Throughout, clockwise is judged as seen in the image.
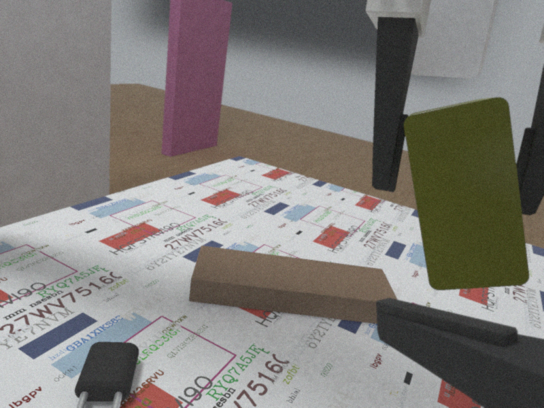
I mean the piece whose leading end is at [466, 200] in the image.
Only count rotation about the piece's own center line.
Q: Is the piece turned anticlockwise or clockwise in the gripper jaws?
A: anticlockwise
